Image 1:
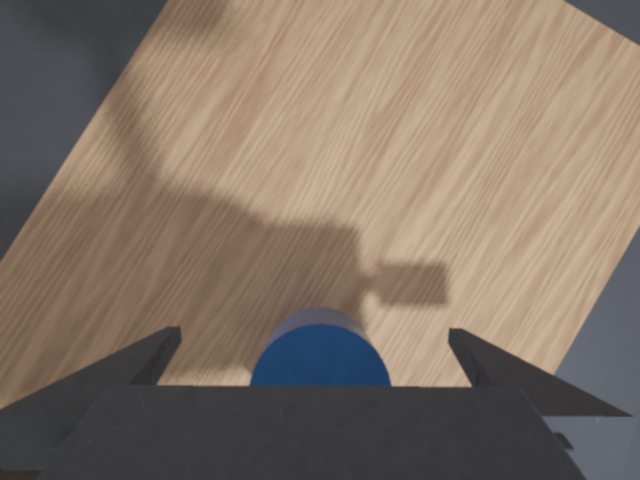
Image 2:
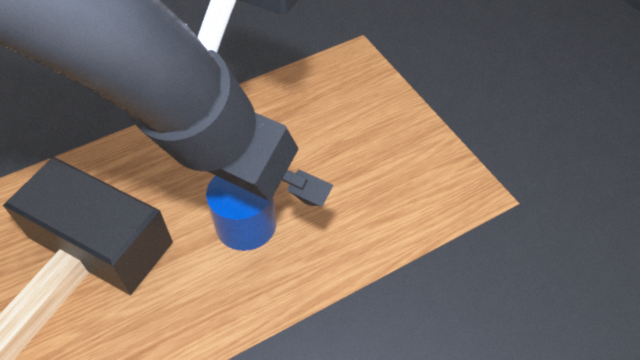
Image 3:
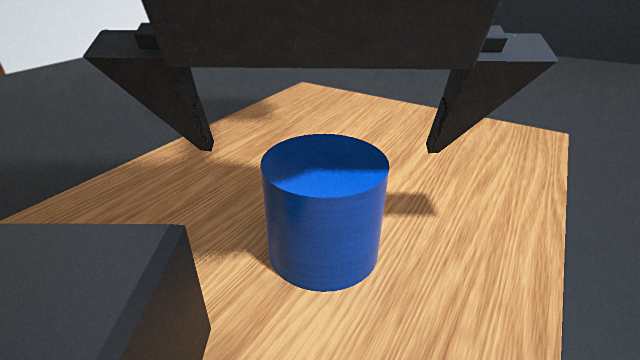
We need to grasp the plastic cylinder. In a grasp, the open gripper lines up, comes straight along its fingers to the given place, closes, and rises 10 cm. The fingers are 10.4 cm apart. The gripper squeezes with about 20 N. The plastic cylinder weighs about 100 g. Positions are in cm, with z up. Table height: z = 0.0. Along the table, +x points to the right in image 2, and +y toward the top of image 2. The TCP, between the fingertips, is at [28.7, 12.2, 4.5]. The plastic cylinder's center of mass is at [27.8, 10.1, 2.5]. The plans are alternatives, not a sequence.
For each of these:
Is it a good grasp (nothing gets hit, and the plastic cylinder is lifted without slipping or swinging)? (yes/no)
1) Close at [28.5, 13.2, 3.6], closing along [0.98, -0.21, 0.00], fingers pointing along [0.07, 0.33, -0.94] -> no
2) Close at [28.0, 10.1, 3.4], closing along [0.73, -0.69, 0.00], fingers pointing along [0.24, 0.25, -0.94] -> yes
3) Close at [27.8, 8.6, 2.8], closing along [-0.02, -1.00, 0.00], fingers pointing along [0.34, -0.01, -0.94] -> yes
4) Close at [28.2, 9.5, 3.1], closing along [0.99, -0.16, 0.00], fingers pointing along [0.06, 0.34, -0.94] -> yes
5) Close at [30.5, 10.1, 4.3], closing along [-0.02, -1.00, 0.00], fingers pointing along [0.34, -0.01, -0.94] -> no
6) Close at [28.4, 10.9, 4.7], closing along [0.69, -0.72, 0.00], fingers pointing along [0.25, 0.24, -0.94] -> yes
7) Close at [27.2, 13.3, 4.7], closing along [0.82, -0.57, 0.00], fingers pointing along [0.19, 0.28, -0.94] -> no
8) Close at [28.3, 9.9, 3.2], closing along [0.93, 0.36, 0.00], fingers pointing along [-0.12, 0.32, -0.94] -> yes
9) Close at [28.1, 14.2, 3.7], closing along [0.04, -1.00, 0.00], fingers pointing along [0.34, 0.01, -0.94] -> no
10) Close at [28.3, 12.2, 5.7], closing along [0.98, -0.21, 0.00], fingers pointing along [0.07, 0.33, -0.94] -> no
